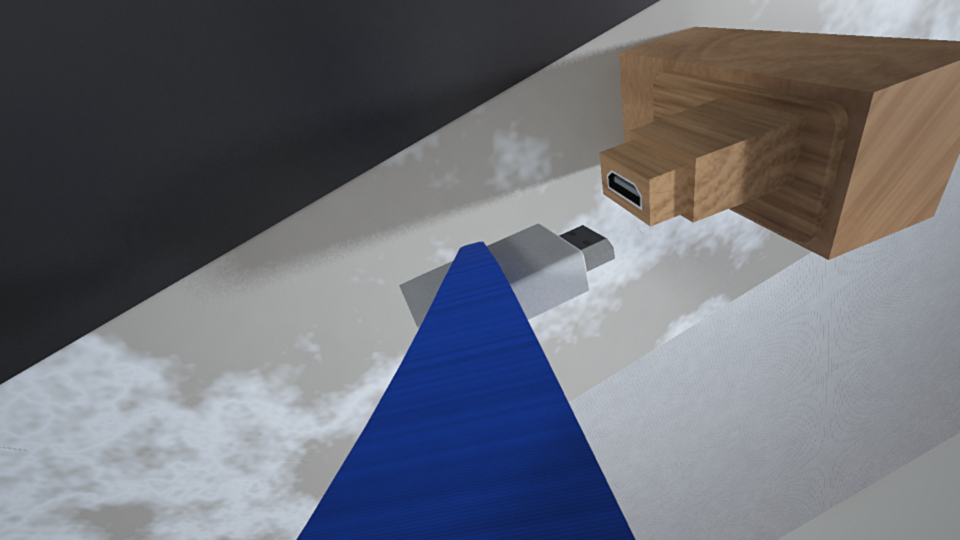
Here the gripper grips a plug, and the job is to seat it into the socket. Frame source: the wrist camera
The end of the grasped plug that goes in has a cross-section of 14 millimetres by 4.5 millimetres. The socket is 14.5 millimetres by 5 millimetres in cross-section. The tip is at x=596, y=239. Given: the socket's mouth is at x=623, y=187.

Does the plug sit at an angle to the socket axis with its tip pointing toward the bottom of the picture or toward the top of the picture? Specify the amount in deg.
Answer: 3 degrees up

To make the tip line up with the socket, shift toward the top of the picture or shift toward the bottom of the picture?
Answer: up

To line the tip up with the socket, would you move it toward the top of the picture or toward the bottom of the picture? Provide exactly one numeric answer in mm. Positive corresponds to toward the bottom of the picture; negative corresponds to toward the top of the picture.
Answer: -9.3

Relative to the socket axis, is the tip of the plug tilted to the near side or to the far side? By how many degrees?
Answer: 4 degrees to the far side

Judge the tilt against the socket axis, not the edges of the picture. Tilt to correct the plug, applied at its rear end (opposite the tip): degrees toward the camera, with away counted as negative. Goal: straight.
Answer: -4°

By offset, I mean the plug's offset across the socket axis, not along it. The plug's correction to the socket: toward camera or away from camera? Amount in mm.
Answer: Away from camera, 4.8 mm.

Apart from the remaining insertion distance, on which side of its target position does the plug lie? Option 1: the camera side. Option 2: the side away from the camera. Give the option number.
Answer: 1

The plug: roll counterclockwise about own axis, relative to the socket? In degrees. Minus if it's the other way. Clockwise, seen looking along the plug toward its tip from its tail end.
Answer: 5
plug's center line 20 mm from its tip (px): x=521, y=273
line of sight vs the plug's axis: 65 degrees
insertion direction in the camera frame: [0.93, -0.36, 0.10]
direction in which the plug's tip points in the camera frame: [0.90, -0.41, 0.17]
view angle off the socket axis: 64 degrees
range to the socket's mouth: 11.5 cm
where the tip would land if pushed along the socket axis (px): x=645, y=220
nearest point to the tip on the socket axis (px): x=576, y=205
